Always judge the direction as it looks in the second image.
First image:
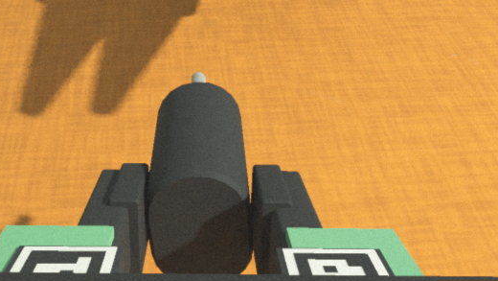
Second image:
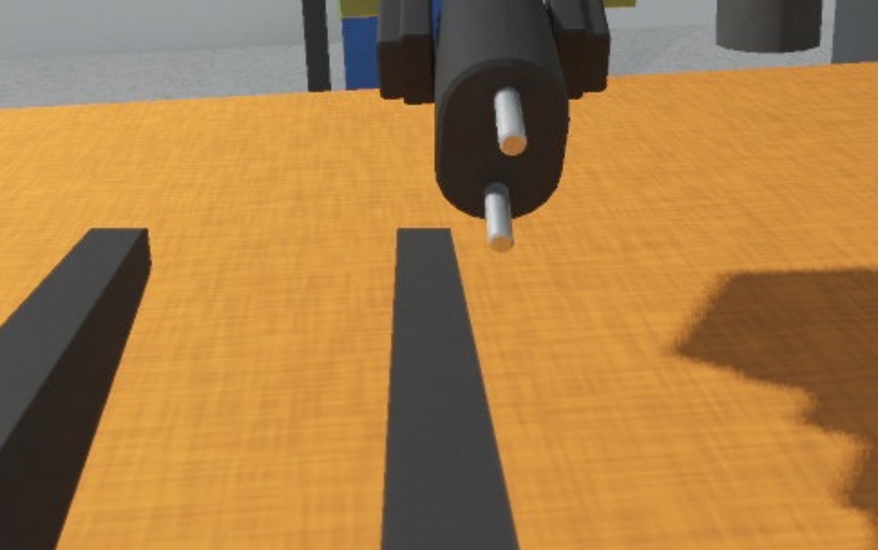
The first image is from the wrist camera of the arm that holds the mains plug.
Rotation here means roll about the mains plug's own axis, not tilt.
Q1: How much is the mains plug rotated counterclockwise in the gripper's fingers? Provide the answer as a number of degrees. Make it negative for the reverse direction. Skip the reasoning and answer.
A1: -6
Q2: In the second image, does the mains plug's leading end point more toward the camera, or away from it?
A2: toward
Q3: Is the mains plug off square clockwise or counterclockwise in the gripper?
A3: clockwise
